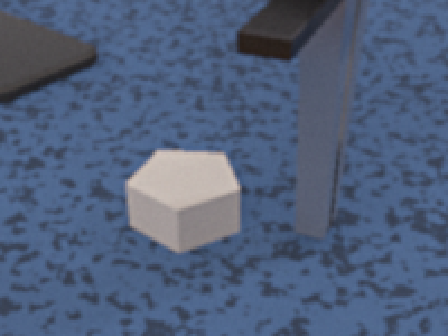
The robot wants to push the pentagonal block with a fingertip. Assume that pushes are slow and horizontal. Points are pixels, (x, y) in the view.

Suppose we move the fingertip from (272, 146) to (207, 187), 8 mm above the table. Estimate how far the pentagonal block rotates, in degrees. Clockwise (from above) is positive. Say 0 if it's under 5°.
0
